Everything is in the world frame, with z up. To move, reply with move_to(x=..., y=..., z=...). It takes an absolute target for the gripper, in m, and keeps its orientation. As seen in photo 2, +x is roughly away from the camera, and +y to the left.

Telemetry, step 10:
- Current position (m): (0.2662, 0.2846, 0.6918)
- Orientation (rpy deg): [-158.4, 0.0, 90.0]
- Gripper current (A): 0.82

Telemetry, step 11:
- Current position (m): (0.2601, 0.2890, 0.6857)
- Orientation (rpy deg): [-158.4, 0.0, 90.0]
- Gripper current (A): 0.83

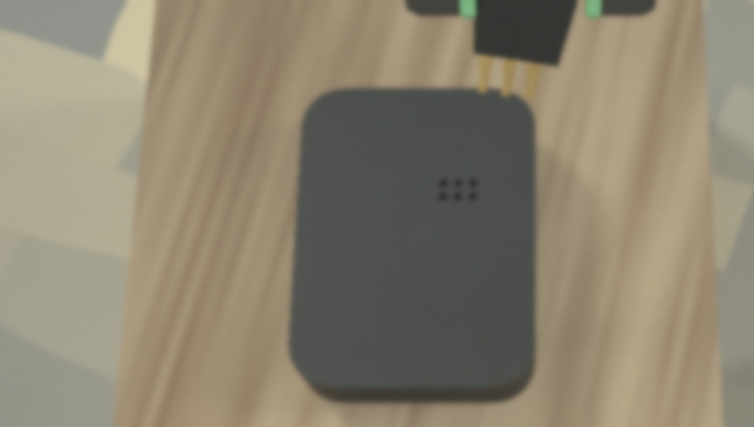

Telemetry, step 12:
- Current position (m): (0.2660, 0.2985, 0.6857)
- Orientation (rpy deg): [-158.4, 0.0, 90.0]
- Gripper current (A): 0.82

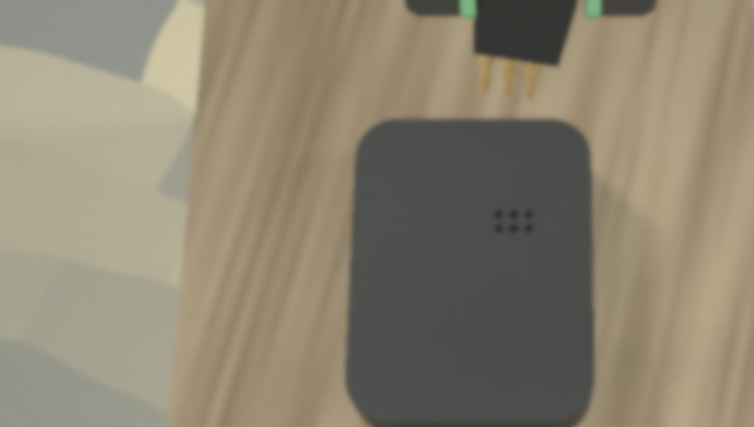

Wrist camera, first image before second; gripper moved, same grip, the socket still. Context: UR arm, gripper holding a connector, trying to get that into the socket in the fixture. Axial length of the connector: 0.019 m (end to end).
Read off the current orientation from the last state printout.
[-158.4, 0.0, 90.0]
